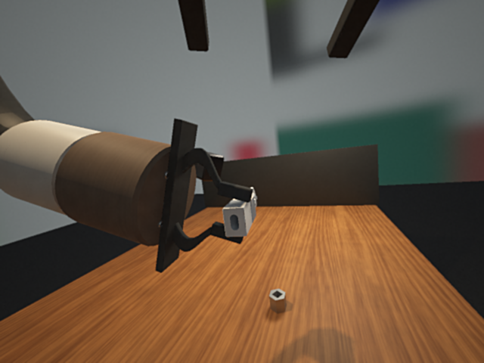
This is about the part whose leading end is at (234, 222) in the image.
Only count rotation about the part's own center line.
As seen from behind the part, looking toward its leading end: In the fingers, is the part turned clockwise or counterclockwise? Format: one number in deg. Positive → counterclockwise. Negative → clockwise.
-17.7
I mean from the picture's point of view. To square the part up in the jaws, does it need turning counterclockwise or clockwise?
Clockwise
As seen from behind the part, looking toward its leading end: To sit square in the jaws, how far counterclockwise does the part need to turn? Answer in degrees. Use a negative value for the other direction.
17.7
